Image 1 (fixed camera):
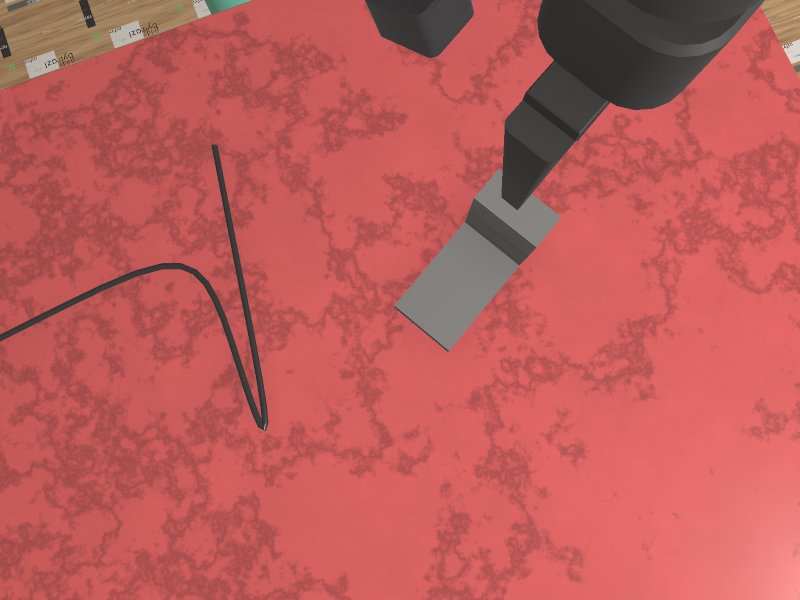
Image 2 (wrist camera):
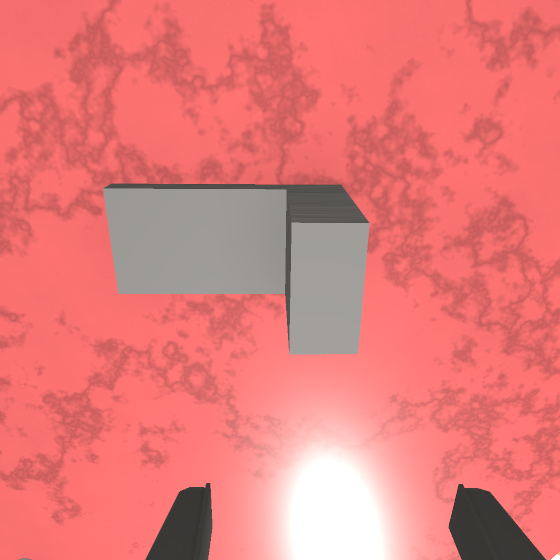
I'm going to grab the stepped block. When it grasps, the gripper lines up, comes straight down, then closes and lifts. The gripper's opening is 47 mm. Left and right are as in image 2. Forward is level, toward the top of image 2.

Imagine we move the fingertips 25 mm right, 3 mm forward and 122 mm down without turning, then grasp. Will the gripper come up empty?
Yes.

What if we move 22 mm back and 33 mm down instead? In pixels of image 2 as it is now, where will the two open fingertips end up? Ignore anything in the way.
(230, 463) and (398, 464)

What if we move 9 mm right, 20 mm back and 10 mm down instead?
(261, 530) and (463, 530)

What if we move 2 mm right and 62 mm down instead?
(240, 339) and (386, 341)

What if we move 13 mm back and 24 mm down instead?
(226, 463) and (410, 464)

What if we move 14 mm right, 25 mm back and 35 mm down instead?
(279, 463) and (442, 464)
